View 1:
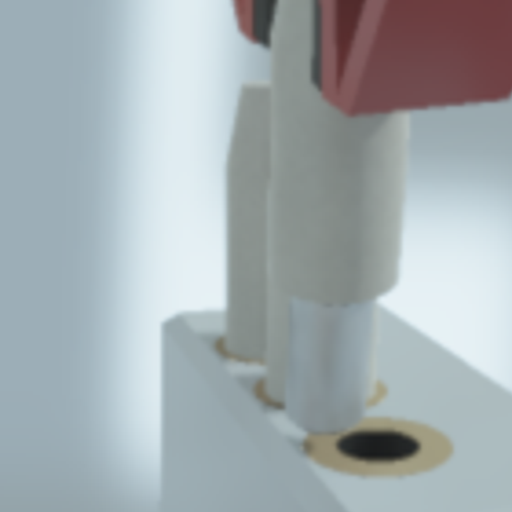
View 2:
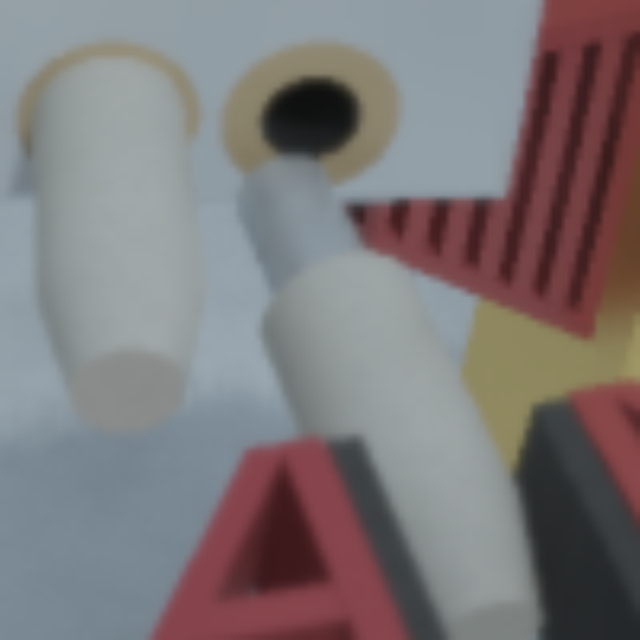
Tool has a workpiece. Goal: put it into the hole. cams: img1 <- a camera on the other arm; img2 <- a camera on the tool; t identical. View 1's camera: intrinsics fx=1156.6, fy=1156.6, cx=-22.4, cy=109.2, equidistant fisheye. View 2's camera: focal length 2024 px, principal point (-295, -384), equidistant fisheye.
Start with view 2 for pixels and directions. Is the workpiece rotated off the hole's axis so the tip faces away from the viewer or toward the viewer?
toward

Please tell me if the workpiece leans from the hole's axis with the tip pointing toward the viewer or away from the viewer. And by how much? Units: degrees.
toward, 5 degrees

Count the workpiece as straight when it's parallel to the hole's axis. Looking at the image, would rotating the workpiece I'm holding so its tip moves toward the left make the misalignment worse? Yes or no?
Yes

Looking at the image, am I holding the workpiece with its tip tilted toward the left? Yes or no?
Yes

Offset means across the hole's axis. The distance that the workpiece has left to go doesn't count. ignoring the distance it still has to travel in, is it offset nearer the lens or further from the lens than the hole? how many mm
further from the lens, 2.8 mm
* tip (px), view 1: (324, 420)
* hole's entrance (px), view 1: (378, 445)
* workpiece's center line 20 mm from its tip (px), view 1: (339, 139)
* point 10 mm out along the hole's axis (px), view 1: (385, 304)
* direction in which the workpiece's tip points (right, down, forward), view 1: [0.07, 0.95, 0.29]
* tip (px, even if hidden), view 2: (278, 185)
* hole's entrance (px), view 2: (310, 118)
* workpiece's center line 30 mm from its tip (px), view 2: (459, 584)
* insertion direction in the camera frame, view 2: [0.12, -0.36, 0.92]
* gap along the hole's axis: 1.7 mm
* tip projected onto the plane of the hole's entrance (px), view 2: (274, 167)
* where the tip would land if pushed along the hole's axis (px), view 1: (322, 442)

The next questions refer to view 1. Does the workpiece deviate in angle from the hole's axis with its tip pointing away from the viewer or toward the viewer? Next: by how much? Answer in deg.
away, 11 degrees

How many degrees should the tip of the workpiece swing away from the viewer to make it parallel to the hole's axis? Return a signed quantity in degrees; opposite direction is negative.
-11
